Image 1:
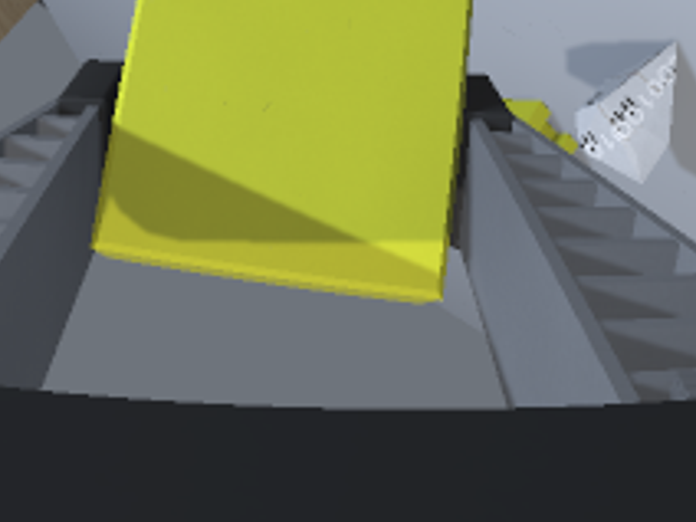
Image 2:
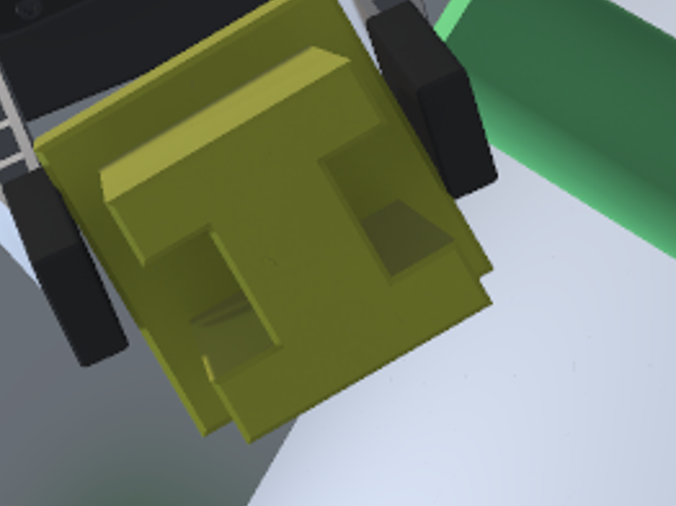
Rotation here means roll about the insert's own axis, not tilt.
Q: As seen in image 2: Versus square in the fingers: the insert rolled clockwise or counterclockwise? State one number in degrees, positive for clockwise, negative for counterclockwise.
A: -6
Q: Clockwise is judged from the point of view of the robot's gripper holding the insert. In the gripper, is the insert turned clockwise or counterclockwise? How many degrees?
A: Clockwise, 6°
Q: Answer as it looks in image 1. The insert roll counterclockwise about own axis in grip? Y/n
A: No
